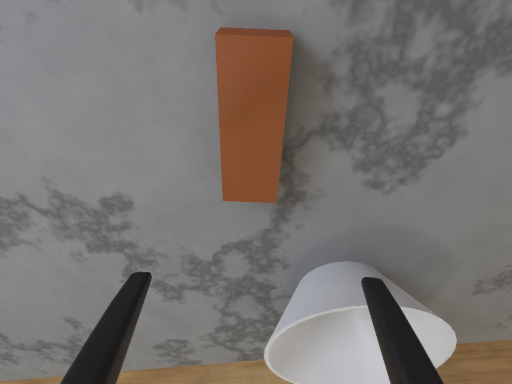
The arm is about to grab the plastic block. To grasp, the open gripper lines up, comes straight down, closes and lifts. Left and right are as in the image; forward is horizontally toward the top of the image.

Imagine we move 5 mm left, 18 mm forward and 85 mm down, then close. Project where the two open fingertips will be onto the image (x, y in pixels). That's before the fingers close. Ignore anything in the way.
[179, 135] and [319, 137]

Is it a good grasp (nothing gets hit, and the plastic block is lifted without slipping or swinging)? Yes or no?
No

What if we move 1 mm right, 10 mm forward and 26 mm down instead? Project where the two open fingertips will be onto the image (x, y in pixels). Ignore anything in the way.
[166, 212] and [352, 216]

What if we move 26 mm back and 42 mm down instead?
[184, 241] and [330, 244]
